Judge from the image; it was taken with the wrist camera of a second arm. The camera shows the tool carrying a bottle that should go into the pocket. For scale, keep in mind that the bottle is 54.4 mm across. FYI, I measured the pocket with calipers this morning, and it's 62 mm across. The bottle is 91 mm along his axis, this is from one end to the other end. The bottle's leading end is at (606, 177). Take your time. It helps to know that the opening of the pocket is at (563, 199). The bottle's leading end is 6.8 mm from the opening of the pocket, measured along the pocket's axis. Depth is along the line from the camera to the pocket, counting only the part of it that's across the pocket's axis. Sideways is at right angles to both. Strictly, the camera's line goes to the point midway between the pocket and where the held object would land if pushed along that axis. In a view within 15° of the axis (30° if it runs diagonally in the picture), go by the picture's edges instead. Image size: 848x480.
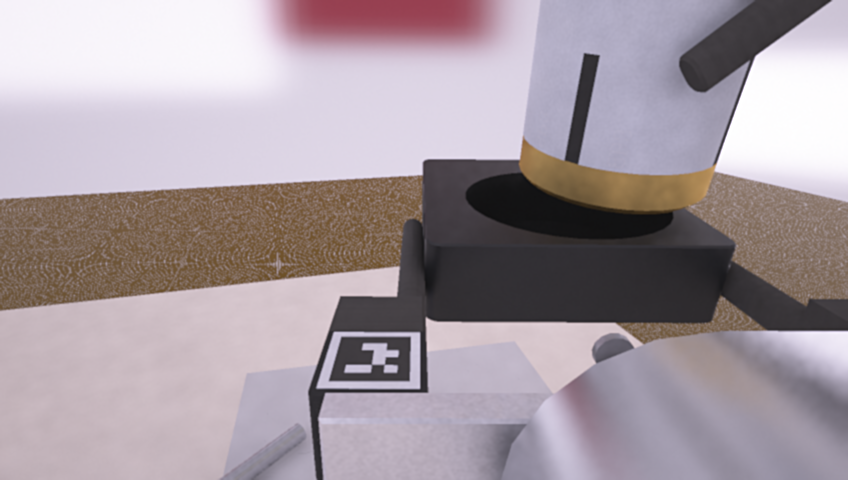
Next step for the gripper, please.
Swing the bottle's rear end 2.4° left and 5.5° away from the camera, pivoting on its leading end. Shift the bottle 11.5 mm left and 6.1 mm towards the camera. Then guide it straight in.
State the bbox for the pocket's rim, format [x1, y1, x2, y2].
[465, 172, 673, 239]
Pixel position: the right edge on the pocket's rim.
(672, 212)
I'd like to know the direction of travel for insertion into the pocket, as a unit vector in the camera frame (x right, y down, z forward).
[-0.01, 0.91, 0.41]
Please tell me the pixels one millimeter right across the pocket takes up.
3.3
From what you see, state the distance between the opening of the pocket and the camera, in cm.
15.1 cm
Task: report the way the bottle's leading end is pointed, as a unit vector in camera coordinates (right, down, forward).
[-0.02, 0.86, 0.50]
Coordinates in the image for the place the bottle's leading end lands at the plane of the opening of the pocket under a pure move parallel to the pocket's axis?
(603, 197)
